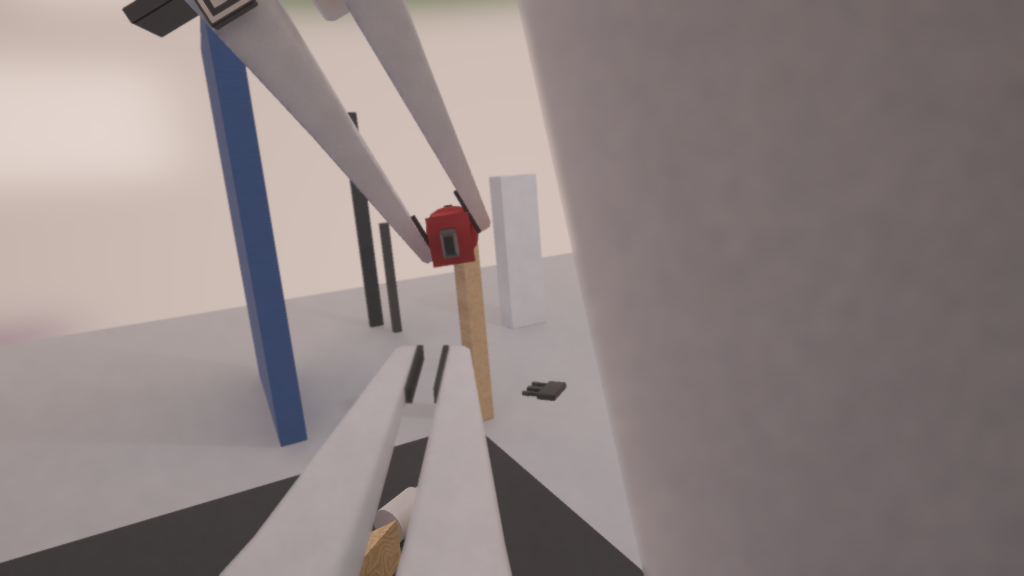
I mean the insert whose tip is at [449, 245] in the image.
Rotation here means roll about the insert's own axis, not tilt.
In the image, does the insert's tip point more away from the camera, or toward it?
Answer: Toward
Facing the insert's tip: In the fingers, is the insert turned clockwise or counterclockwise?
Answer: Clockwise
